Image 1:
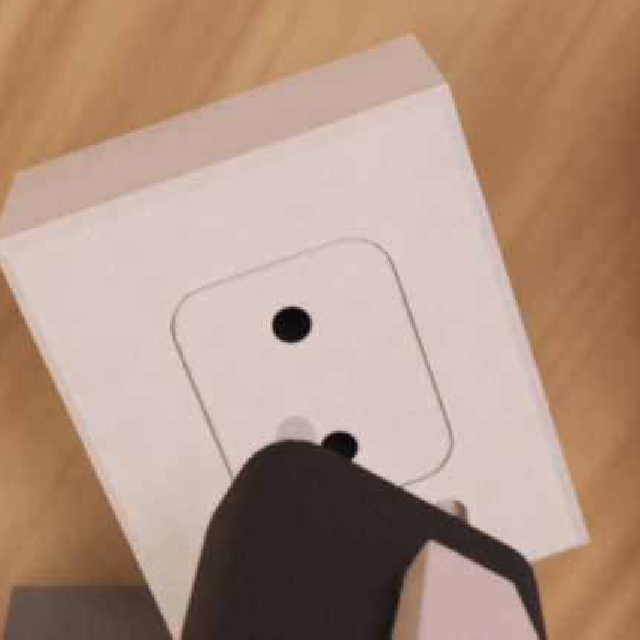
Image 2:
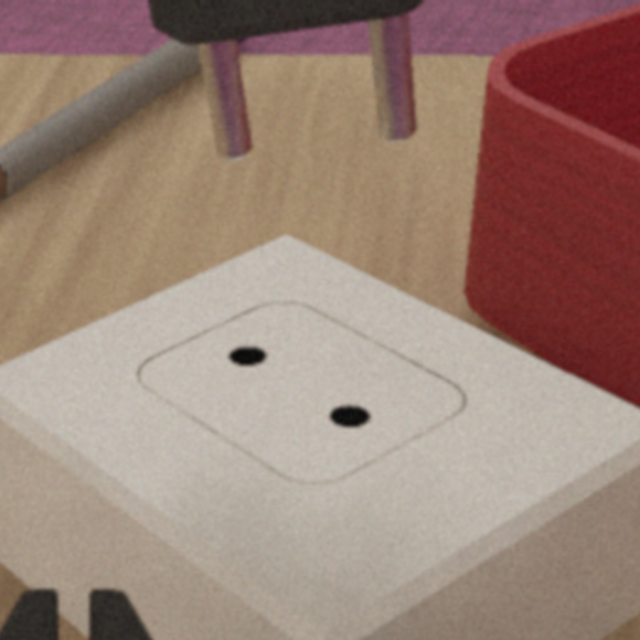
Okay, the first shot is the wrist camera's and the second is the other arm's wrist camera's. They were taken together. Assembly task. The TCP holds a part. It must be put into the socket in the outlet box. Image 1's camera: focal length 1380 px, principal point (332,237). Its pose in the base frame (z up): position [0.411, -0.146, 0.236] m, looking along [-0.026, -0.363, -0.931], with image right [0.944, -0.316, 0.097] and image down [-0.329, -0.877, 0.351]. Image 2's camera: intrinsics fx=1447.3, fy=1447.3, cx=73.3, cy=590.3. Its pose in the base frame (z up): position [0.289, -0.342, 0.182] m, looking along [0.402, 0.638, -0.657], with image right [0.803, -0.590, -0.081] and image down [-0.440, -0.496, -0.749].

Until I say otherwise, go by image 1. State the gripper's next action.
Swing the part's tail end 7.2° to the right and 3.8° away from the viewer, pivoting on its leading end. Twist it 41.6° clockwise, as seen from its tail end. Shift the part 4.5 mm to the left and 3.7 mm away from the viewer. Then push it straight in.
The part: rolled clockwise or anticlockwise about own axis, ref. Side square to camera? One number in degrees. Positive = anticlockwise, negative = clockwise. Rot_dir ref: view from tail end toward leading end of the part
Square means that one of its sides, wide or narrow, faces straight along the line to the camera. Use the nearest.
-29.3
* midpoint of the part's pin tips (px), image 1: (373,473)
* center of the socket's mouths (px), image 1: (315,387)
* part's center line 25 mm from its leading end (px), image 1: (370,604)
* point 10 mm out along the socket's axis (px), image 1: (322,424)
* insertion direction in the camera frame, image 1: [-0.10, -0.35, 0.93]
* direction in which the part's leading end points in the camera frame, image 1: [0.04, -0.31, 0.95]
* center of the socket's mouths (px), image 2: (297,385)
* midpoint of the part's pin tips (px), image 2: (315,144)
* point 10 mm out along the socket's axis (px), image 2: (298,317)
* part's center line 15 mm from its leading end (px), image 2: (300,18)
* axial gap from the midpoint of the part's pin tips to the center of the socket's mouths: 29.8 mm
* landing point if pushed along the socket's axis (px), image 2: (309,361)
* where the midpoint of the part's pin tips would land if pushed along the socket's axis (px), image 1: (344,355)
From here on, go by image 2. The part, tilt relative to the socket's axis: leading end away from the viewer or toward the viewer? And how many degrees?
away, 1.2°
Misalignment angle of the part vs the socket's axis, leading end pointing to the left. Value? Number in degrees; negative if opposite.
-8.0
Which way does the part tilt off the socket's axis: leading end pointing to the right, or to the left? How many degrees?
right, 8.0°
